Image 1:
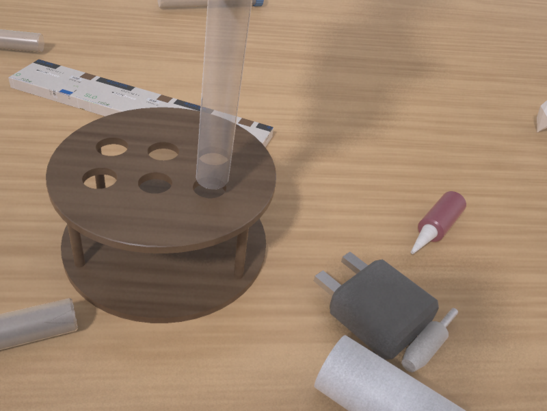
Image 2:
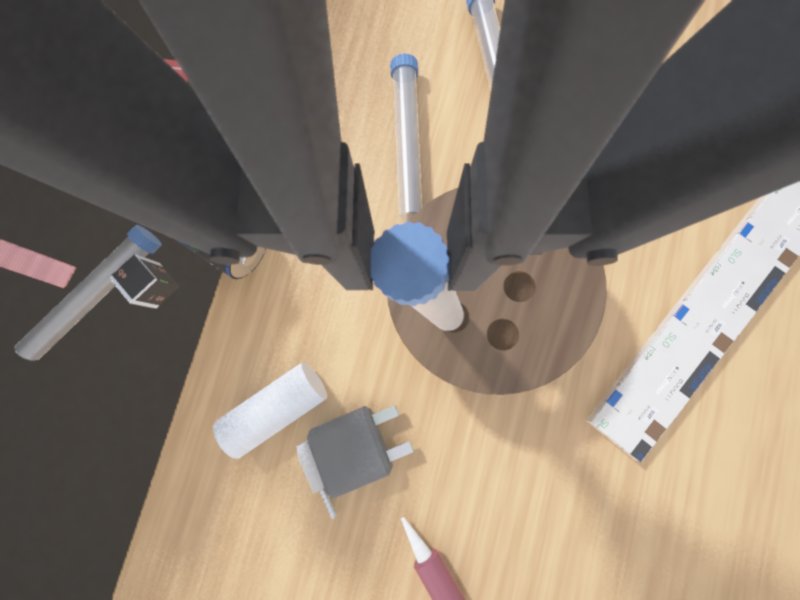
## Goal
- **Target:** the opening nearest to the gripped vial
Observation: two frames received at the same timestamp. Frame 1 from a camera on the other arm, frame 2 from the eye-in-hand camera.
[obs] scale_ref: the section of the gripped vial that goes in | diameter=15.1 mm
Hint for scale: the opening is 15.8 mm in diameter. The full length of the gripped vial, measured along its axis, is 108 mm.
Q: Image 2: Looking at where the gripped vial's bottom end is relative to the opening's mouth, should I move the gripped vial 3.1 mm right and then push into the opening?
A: No. Tilt the gripped vial's upper end 7 degrees right, pivoting on its tip. Then make that move, and push it straight in.
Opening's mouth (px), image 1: (209, 187)
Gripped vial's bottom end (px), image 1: (212, 178)
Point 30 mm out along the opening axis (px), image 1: (212, 134)
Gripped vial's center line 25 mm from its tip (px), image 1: (216, 137)
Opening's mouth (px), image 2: (453, 316)
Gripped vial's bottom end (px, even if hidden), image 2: (448, 315)
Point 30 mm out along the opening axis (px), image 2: (457, 309)
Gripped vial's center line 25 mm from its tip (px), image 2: (443, 308)
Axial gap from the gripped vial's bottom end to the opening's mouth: 7.6 mm
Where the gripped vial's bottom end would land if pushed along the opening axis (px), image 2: (447, 317)
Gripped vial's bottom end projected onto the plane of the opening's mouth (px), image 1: (211, 191)
